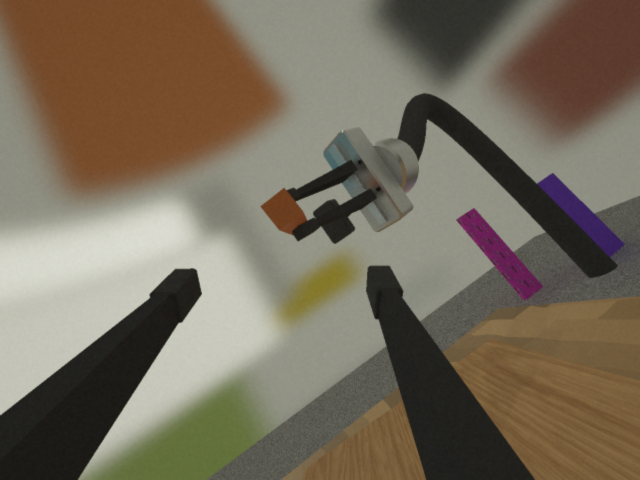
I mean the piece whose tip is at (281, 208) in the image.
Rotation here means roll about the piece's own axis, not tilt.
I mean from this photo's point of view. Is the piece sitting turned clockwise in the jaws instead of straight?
No
